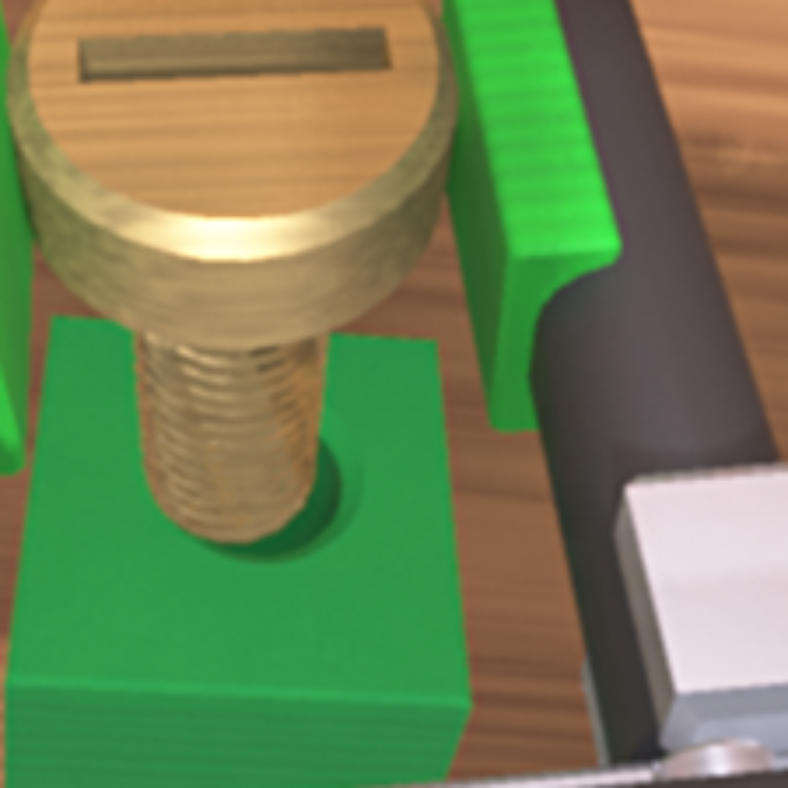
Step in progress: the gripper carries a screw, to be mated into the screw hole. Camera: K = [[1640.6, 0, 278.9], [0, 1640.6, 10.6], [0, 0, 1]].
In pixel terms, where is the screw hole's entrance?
[259, 468]

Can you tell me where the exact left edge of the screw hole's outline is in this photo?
[174, 454]

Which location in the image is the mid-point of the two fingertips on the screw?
[229, 64]

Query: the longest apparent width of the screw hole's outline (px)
172 px

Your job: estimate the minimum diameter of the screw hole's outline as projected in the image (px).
146 px

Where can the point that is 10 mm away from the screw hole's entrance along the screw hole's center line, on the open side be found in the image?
[269, 408]

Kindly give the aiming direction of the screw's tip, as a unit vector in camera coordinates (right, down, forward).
[-0.03, 0.68, 0.73]

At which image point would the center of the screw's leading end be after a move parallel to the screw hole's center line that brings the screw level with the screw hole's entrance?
[217, 545]

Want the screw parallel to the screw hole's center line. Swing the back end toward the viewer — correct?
no

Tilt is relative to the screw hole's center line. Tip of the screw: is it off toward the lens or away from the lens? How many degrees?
Away from the lens, 7.2°

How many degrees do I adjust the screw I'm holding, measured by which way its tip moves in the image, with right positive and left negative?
-3.6°

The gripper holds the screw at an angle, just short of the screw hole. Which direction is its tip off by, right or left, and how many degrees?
Right, 3.6 degrees

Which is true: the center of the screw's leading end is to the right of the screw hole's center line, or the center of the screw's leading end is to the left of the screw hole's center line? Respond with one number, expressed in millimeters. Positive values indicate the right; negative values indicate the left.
-2.9

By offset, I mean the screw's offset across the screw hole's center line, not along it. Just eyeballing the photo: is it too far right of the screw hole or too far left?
It's too far left.

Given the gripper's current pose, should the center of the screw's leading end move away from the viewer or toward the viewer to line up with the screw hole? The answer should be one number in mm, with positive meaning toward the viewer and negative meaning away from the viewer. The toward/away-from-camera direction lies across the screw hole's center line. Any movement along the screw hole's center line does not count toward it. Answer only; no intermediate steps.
-9.4

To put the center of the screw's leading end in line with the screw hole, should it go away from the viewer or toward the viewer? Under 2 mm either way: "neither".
away
